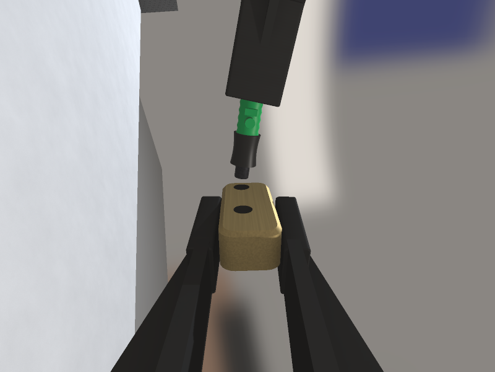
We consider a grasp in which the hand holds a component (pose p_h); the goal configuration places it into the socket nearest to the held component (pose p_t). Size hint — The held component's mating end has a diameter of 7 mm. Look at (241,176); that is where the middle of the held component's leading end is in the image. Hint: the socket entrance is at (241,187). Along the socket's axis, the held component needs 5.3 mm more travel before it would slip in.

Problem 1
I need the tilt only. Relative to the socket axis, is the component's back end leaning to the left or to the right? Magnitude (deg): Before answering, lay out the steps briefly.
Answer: Tip at (241,176)
30 mm back along its center line: (249,114)
If it were straight, that would be at (240,114)
The difference has a component of 9.2 px to the right
At about 2.2 px/mm, that's 9.2 / 2.2 = 4.2 mm
Its back end leans asin(4.2 / 30) = 8° that way, so its tip points to the left
Final answer: 8° right

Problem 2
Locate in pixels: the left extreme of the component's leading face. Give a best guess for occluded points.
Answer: (234,176)

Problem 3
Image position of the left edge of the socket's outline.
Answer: (233,187)

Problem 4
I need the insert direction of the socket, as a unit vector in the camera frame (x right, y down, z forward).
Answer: [0.00, 0.93, 0.36]

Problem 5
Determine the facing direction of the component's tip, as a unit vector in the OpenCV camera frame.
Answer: [-0.14, 0.92, 0.36]

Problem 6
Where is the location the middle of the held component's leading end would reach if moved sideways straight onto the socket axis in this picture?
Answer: (241,177)

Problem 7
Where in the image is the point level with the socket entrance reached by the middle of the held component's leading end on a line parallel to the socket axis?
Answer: (241,187)
